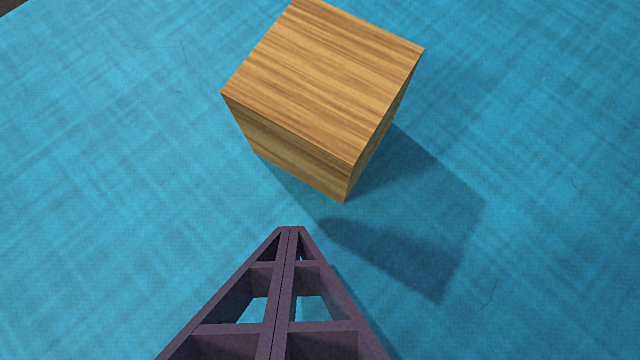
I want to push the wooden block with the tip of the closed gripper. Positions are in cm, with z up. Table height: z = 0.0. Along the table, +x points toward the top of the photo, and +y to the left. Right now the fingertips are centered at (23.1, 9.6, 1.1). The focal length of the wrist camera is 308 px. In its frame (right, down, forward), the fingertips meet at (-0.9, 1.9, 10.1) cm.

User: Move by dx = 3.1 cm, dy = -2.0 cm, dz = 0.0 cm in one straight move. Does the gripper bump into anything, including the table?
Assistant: Yes.
